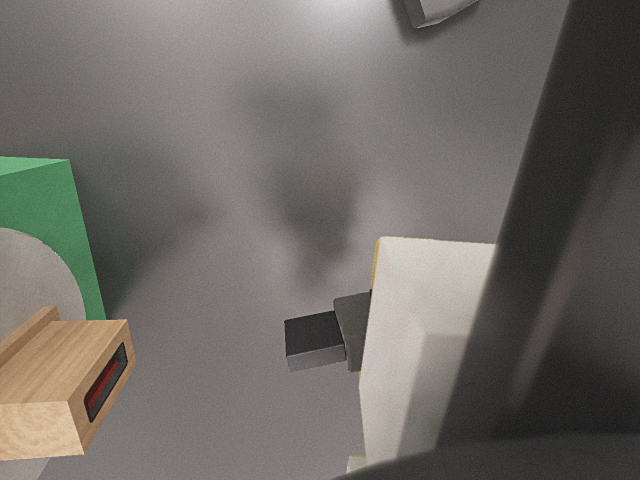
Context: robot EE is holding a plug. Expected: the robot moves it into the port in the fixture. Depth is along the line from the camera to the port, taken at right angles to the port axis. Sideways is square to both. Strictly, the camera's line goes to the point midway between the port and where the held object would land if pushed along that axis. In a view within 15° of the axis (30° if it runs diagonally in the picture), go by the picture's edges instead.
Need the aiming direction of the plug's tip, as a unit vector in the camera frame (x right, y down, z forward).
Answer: [-0.98, 0.18, -0.09]
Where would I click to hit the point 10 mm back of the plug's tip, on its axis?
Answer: (331, 335)
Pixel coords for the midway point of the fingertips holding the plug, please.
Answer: (395, 314)
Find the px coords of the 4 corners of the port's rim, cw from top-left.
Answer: (122, 343), (126, 363), (91, 420), (84, 398)
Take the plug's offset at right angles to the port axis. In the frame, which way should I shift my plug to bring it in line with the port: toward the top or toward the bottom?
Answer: bottom
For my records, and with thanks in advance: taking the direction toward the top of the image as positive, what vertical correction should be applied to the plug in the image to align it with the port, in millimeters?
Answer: -4.9 mm
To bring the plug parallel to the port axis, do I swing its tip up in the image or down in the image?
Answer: Up
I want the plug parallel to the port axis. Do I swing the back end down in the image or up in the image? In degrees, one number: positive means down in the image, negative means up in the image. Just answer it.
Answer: 9
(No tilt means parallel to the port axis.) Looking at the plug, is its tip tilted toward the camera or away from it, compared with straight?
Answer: away
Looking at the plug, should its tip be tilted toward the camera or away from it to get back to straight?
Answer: toward
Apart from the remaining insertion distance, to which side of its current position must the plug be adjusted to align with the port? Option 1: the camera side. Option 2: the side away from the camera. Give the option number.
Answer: 1
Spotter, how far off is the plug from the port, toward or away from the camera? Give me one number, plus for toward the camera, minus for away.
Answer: -9.1 mm
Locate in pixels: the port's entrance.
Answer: (108, 378)
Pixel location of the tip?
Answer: (286, 344)
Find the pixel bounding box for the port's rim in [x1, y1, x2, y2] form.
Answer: [84, 343, 126, 420]
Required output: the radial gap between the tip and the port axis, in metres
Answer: 0.0103
